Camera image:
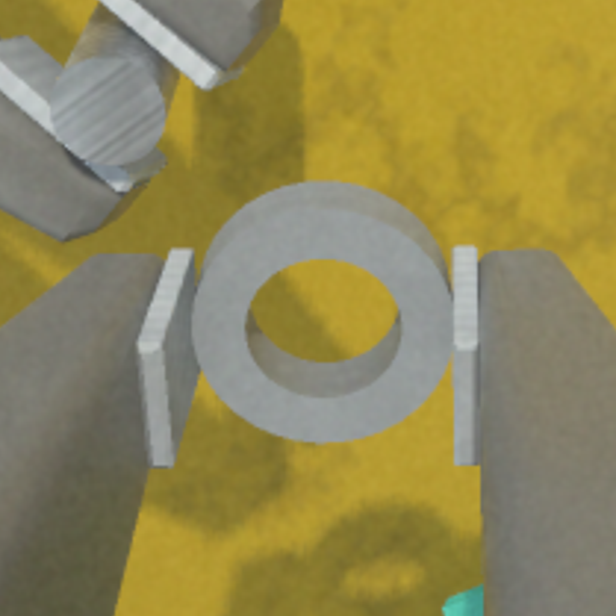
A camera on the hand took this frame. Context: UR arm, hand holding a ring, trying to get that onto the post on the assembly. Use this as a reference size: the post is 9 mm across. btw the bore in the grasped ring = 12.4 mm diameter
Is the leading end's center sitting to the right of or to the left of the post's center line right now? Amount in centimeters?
Right, 1.98 cm

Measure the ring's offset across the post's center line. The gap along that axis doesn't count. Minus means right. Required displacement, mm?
19.8 mm

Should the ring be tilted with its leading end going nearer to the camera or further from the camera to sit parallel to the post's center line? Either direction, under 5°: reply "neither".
neither

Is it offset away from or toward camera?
Away

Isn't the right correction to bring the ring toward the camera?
Yes
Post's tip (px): (107, 111)
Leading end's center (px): (325, 296)
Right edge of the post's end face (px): (165, 123)
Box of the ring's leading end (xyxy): [198, 179, 450, 406]
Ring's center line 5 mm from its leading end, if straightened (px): (323, 324)
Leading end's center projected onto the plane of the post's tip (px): (325, 295)
